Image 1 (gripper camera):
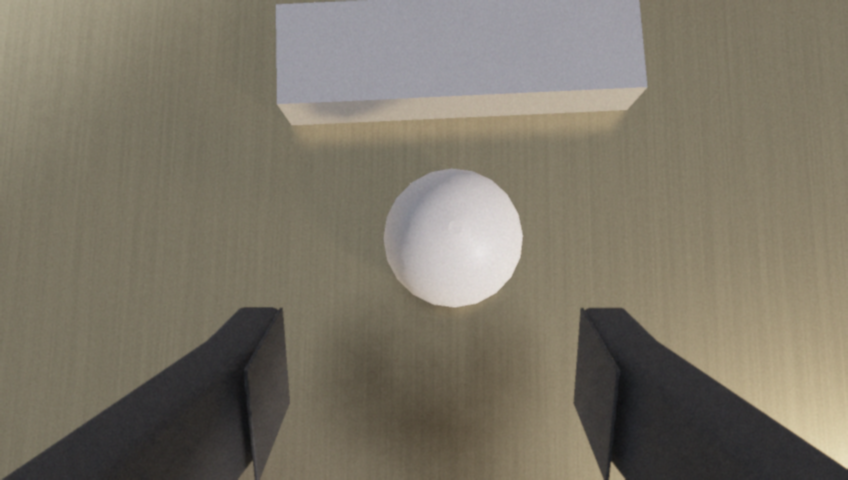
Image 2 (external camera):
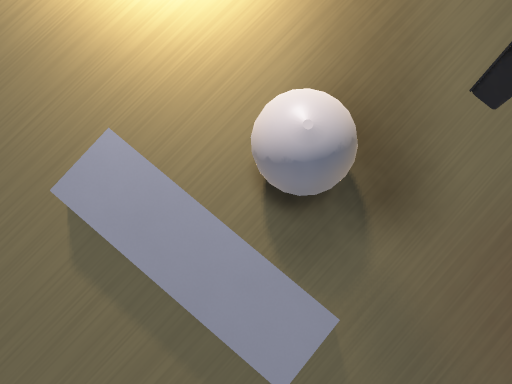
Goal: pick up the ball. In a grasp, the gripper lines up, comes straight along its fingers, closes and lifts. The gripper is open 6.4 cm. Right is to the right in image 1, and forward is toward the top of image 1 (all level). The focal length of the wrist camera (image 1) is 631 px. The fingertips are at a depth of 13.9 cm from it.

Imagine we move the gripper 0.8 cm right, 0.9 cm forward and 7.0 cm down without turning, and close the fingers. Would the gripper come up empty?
Yes

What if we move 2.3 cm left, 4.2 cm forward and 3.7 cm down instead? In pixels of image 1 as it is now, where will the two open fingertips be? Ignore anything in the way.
[240, 202] and [462, 201]

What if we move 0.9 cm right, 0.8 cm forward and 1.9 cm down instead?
[342, 322] and [595, 322]

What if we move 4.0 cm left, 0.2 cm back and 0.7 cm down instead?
[123, 361] and [398, 362]

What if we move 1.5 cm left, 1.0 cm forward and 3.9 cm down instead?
[265, 315] and [490, 315]

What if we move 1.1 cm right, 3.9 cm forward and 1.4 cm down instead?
[349, 195] and [603, 195]

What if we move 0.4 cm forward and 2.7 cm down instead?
[310, 335] and [552, 335]

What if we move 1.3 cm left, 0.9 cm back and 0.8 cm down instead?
[236, 393] and [512, 394]
